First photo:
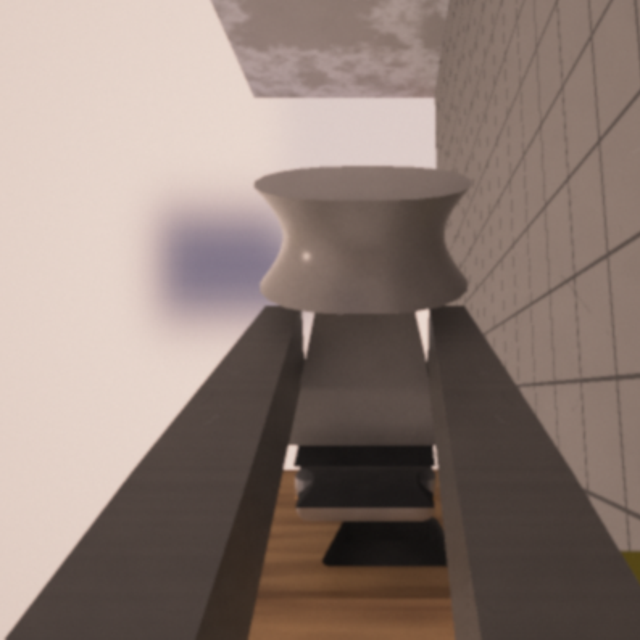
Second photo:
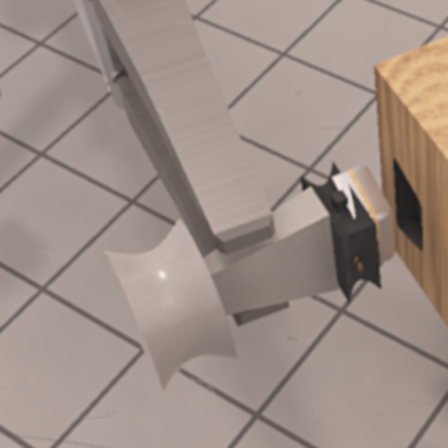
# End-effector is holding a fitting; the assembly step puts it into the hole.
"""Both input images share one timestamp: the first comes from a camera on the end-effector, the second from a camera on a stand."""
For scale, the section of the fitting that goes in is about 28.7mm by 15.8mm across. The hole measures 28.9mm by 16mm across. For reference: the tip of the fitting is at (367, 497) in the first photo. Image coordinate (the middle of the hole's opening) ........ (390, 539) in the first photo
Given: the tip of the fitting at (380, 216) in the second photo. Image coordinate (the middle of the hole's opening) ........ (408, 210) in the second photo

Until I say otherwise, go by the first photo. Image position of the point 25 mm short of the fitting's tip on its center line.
(365, 394)

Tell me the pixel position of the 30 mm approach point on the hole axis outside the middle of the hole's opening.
(390, 418)

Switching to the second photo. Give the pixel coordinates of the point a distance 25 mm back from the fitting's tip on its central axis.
(295, 252)

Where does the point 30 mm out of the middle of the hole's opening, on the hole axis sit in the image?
(308, 252)

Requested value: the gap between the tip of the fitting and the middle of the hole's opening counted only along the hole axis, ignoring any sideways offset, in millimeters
9

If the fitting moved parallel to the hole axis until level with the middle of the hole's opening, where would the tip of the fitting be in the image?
(411, 202)

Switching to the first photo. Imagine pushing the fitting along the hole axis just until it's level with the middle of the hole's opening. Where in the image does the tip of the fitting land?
(367, 533)

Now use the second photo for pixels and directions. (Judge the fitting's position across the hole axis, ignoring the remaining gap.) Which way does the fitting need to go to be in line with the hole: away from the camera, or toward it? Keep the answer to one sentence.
It needs to go away from the camera.

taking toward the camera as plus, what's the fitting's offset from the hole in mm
+5 mm

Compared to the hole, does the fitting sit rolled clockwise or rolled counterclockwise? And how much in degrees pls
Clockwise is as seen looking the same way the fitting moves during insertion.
0.0°

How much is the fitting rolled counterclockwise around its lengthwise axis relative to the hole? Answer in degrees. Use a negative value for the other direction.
0.0

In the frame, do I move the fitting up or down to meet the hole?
down
